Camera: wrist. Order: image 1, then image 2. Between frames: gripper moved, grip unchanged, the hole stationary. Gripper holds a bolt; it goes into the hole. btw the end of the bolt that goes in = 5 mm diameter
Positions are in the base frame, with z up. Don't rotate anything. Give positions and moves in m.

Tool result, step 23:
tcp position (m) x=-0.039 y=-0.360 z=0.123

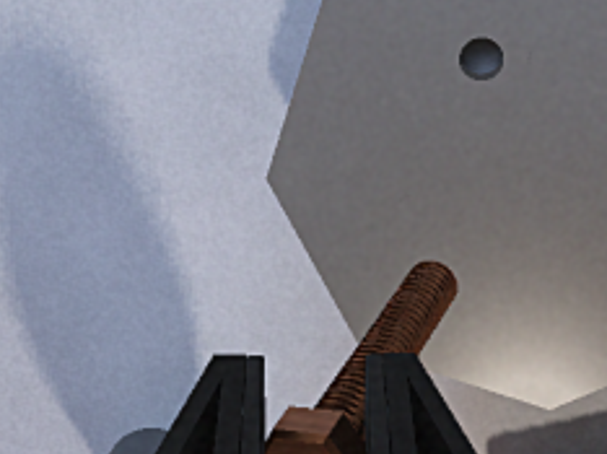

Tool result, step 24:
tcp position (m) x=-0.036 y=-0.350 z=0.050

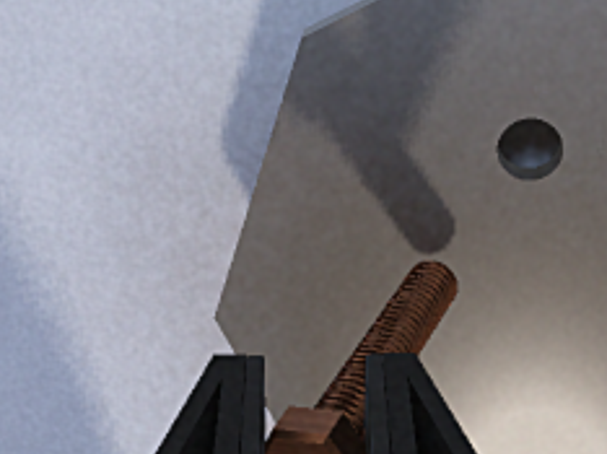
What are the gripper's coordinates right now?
x=-0.036 y=-0.350 z=0.050

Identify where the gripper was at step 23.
x=-0.039 y=-0.360 z=0.123

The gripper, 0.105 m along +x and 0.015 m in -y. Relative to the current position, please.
x=0.105 y=-0.015 z=0.000
